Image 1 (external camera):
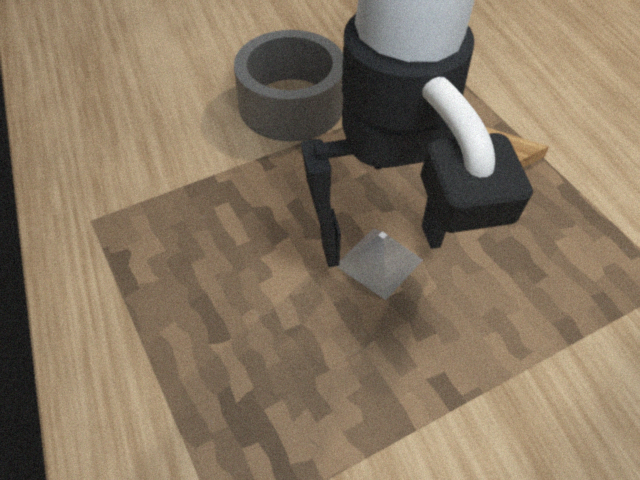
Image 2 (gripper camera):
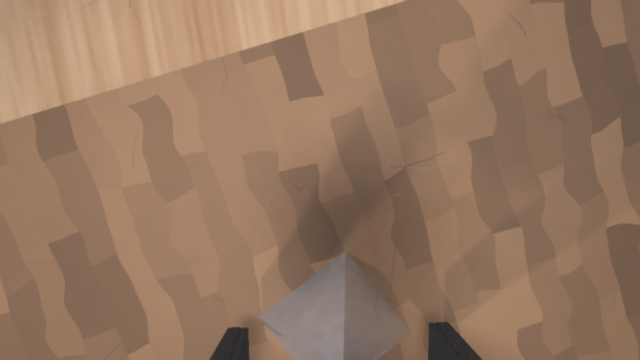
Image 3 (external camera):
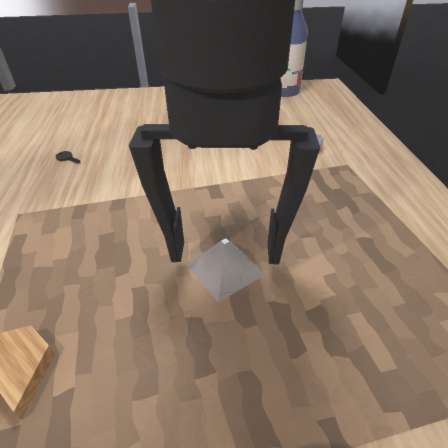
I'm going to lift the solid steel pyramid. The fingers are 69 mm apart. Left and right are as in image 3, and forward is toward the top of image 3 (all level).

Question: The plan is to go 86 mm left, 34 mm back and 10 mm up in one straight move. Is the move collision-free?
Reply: No.
